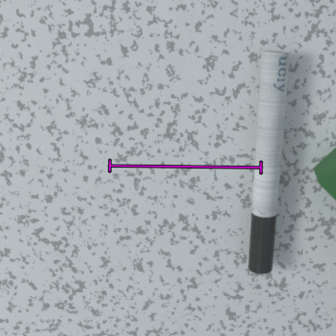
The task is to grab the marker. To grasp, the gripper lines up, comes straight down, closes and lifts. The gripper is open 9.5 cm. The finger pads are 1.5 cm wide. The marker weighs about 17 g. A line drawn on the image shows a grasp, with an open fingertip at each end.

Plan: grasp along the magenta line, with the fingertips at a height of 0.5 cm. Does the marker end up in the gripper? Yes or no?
No
